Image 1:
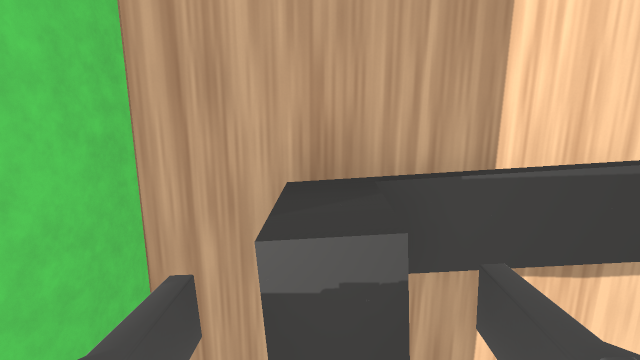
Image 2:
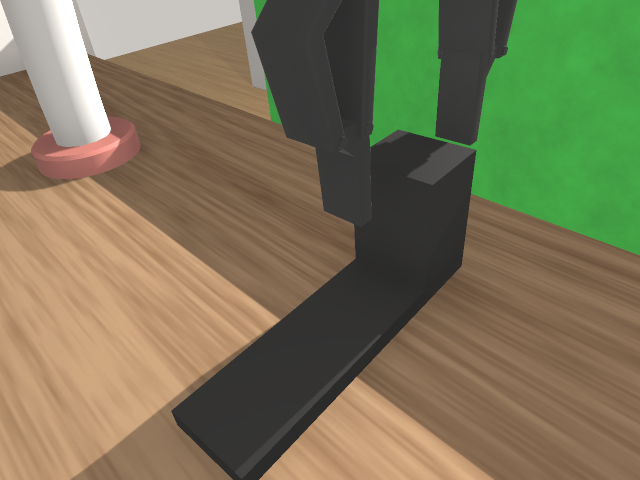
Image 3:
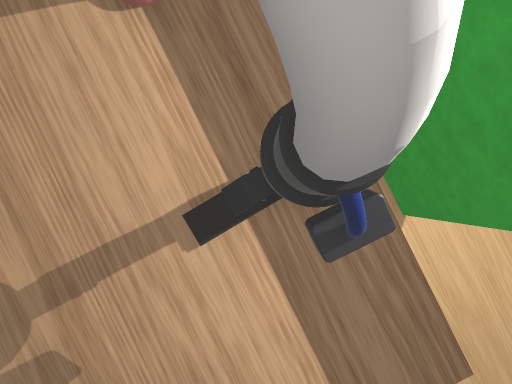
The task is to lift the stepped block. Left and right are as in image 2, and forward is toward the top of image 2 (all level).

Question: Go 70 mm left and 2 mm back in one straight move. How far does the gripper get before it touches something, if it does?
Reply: About 34 mm
